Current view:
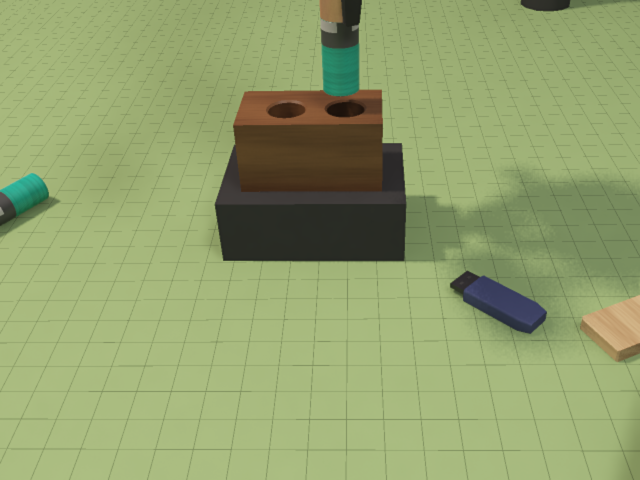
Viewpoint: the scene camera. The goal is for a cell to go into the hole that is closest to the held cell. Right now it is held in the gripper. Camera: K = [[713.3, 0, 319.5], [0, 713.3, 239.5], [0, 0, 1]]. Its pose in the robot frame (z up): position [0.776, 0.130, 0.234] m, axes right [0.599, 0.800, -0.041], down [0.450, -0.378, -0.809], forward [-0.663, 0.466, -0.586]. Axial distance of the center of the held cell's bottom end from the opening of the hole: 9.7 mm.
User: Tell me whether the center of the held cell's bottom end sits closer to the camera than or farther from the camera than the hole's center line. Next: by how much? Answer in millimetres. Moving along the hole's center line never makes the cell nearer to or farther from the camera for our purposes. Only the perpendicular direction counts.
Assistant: farther, 1 mm

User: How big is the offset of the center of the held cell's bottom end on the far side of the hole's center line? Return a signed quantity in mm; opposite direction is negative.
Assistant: 1

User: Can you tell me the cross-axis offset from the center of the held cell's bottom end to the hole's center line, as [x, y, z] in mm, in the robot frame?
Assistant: [2.3, 0.5, 0.0]

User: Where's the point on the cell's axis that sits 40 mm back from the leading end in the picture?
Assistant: [339, 9]

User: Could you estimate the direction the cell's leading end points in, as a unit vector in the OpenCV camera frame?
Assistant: [0.04, 0.81, 0.59]

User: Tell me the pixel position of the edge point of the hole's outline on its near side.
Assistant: [345, 116]

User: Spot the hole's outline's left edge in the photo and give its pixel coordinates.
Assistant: [326, 108]

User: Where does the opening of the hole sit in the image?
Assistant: [345, 108]

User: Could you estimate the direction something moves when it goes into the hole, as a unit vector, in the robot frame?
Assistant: [0.00, 0.00, -1.00]

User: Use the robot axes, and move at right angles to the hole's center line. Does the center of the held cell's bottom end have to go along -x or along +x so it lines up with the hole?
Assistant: +x

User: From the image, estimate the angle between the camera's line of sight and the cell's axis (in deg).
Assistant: 66°

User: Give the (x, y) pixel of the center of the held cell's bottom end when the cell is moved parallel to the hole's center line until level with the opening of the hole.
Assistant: [341, 107]

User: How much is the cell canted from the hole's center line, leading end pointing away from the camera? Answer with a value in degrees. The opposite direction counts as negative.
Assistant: 0

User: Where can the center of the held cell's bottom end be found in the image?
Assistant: [341, 89]

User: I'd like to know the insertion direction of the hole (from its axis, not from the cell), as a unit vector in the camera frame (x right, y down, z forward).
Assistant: [0.04, 0.81, 0.59]
